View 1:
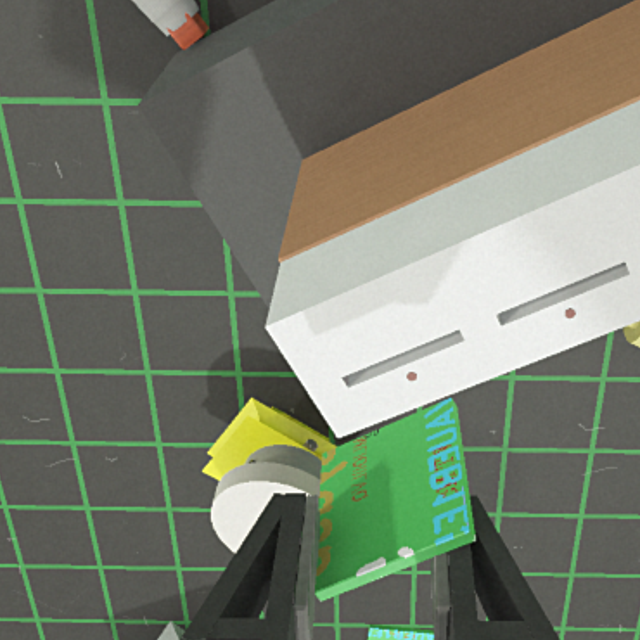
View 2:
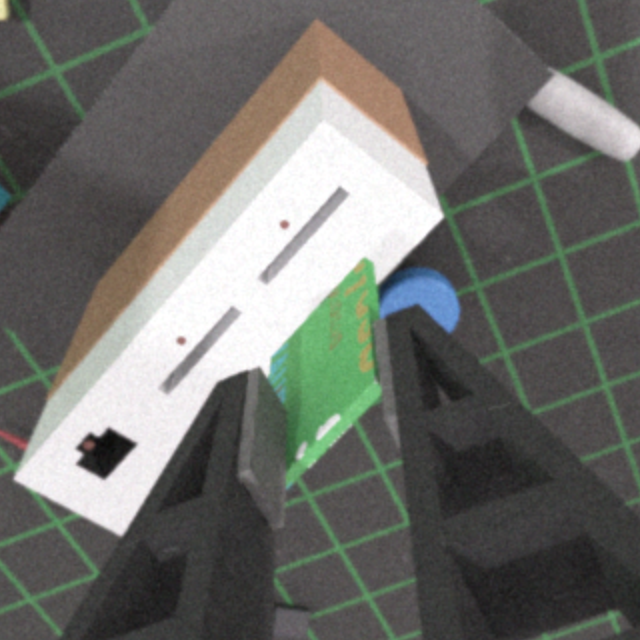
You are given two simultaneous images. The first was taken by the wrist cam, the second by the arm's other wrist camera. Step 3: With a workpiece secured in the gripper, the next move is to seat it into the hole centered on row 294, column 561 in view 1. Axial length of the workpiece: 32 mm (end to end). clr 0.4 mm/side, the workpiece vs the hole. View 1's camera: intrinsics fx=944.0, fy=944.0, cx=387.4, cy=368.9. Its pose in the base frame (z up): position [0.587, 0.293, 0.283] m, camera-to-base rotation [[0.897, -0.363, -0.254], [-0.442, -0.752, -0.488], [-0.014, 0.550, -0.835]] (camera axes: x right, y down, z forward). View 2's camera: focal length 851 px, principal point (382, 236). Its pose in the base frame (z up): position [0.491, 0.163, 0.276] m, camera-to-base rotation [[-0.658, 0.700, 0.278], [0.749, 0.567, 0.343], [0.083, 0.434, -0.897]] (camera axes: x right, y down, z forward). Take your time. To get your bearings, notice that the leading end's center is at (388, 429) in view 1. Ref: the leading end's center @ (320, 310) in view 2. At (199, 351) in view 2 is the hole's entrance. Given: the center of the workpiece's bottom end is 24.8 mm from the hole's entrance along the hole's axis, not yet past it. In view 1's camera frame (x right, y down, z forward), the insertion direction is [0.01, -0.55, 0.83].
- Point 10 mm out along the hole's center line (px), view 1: (569, 323)
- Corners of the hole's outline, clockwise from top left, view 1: (495, 314), (625, 261), (630, 274), (501, 326)
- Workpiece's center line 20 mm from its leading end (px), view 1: (391, 509)
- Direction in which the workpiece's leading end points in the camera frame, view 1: [-0.02, -0.53, 0.84]
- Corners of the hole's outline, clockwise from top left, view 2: (232, 304), (243, 312), (168, 396), (156, 388)
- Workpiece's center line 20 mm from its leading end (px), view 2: (320, 388)
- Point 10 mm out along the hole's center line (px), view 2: (193, 381)
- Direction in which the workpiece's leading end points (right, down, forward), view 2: [-0.06, -0.46, 0.89]
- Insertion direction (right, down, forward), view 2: [-0.08, -0.43, 0.90]
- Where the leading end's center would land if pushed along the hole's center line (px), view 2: (318, 241)
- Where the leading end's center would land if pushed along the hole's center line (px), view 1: (390, 349)
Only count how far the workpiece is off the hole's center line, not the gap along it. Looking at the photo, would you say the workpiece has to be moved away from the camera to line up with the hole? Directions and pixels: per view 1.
No
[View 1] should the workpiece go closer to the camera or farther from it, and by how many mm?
closer to the camera, 7 mm
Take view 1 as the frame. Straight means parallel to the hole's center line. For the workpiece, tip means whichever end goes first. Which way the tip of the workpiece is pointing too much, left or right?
It points too much to the left.
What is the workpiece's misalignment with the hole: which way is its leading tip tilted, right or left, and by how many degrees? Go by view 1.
Left, 2 degrees
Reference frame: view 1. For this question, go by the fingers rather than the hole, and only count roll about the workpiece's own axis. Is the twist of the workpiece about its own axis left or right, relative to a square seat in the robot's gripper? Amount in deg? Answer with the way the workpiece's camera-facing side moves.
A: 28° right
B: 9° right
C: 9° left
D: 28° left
D
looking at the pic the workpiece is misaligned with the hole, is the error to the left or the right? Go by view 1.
to the left
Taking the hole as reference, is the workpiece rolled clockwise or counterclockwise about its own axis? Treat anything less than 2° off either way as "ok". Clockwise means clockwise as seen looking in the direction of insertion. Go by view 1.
ok
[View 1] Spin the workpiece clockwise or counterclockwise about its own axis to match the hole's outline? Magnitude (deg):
1° clockwise
